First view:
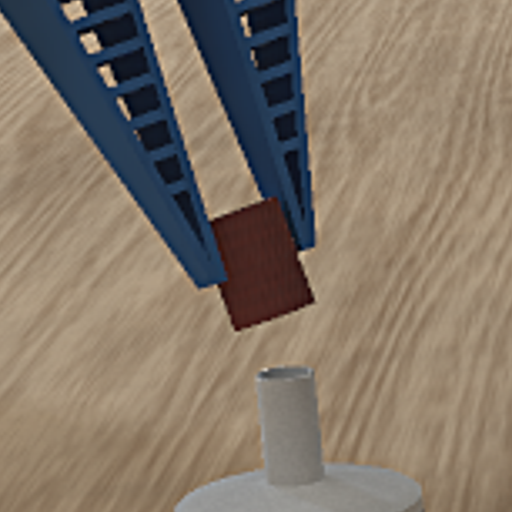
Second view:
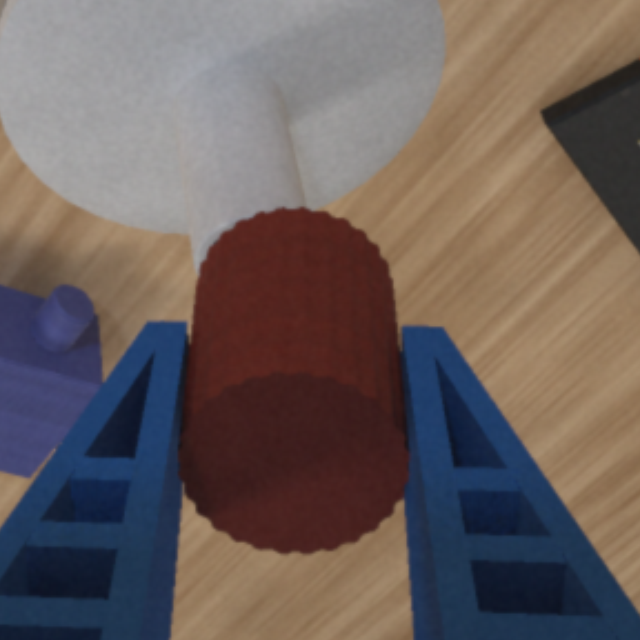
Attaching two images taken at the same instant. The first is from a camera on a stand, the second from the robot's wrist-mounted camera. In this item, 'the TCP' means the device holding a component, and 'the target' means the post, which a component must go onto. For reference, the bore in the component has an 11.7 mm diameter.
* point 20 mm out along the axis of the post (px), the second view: (290, 452)
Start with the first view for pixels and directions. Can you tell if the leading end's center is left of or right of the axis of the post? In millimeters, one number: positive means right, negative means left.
-0.7
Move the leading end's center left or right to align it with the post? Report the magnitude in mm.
right, 0.7 mm
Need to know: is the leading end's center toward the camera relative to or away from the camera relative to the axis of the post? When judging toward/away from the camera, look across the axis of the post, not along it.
away
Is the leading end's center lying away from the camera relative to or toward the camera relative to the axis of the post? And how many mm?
away, 6.2 mm
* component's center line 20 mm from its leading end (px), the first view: (236, 213)
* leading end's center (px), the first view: (275, 316)
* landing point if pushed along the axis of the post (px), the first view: (279, 365)
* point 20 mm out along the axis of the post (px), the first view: (274, 265)
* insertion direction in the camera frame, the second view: [-0.10, -0.64, 0.76]
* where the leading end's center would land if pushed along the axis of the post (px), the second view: (277, 208)
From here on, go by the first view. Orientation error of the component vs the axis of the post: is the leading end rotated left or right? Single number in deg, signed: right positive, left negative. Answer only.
15
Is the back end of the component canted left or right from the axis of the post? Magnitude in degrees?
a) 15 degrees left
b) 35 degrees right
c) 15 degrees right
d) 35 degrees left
a
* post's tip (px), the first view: (284, 373)
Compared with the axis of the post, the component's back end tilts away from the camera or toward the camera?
away
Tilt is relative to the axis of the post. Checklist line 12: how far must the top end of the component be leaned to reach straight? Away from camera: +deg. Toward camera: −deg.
-10°
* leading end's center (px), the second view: (294, 291)
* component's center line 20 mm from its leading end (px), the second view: (293, 460)
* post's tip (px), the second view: (255, 258)
